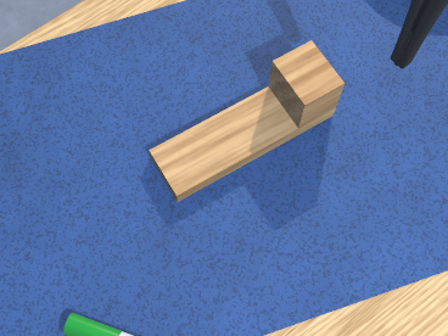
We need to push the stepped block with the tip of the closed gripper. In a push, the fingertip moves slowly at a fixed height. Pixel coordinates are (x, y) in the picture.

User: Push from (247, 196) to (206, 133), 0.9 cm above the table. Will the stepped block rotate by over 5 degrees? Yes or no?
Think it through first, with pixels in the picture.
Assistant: In the picture, it goes mostly up.
The center of mass is at (267, 113). Projected to the push's height, it's at (267, 118).
The push's line passes left of the center of mass.
Pushing up, left of the center of mass, turns it clockwise.
Answer: Yes
